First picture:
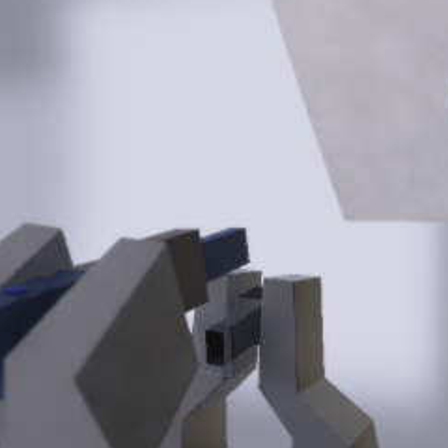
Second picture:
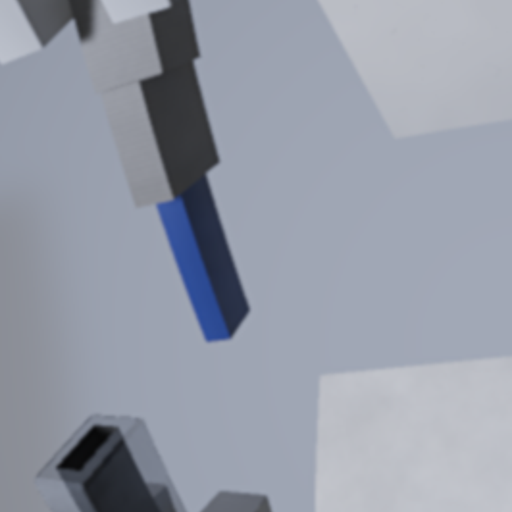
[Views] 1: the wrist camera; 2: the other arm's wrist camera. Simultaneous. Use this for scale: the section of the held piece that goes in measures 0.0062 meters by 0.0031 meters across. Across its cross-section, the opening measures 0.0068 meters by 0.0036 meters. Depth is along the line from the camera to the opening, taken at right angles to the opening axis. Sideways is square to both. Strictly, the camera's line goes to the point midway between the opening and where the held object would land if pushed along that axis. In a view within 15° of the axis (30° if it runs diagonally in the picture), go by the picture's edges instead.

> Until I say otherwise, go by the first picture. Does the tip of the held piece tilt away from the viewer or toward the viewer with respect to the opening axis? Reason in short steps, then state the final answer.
If it were straight, the held piece would be seen about 26° from end-on
It's seen about 29° from end-on
Its tail end leans 29 - 26 = 3° away from the viewer, so its tip points toward the viewer
Answer: Toward
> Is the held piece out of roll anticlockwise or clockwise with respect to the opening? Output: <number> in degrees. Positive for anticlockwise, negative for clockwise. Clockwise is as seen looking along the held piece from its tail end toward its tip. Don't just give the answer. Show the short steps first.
Across its tip, its midline runs from (238, 227) to (242, 262)
Matched to the opening, that would run from (240, 227) to (240, 262)
So it's rolled about 7° anticlockwise
Answer: 7
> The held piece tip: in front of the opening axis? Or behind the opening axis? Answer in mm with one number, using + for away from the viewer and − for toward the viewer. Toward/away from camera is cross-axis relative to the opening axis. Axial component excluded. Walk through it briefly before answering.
The first picture: tip at (240, 245), opening at (214, 348)
The second picture: tip at (229, 326), opening at (87, 446)
Let g be the gap along the axis, d the offset away from the first picture's camera, and s the offset downward in the first picture
s ≈ -13.8 mm
In the first picture it looks -13.8 mm out along the axis: 0.54 g + 0.84 d + 0.09 s = -13.8
In the second picture it looks 4.4 mm out along the axis: 0.88 g + 0.17 d - 0.44 s = 4.4
Solving: g = 1.1 mm, d = -15.7 mm
Answer: -15.7
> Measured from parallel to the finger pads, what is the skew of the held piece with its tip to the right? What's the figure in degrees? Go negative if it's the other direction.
2
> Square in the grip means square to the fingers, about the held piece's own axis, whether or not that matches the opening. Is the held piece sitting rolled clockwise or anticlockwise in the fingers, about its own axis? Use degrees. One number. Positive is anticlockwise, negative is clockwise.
7
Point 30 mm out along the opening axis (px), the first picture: (125, 407)
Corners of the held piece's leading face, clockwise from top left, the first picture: (230, 227), (246, 226), (250, 262), (234, 262)
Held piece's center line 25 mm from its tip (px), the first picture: (161, 277)
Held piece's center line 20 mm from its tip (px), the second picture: (170, 151)
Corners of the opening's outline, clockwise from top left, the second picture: (93, 424), (119, 426), (80, 471), (54, 468)
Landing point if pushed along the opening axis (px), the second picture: (232, 335)
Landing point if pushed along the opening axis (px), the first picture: (242, 243)
